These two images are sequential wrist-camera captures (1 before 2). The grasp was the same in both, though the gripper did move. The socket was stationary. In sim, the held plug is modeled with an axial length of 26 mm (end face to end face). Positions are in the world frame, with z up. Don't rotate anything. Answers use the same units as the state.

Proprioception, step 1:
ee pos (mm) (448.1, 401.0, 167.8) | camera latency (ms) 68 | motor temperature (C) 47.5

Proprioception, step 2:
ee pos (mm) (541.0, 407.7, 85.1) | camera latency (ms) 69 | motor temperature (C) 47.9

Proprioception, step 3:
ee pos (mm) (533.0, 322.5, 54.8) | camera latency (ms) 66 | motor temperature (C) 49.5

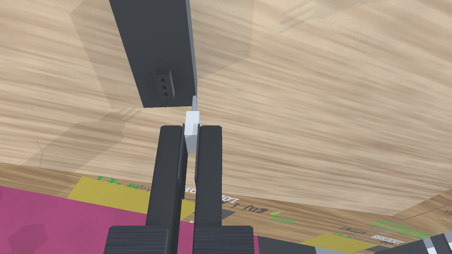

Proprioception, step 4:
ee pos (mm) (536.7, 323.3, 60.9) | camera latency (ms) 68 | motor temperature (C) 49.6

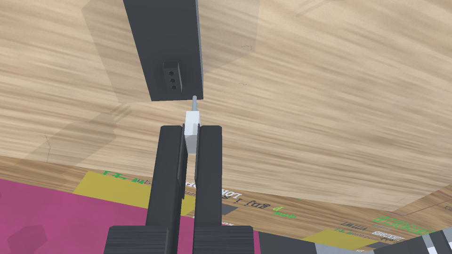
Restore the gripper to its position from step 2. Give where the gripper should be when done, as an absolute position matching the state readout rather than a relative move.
(541.0, 407.7, 85.1)
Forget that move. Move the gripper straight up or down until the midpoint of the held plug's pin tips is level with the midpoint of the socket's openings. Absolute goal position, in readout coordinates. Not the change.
(536.7, 323.3, 50.2)
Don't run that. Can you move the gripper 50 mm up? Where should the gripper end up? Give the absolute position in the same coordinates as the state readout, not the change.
(536.7, 323.3, 110.9)
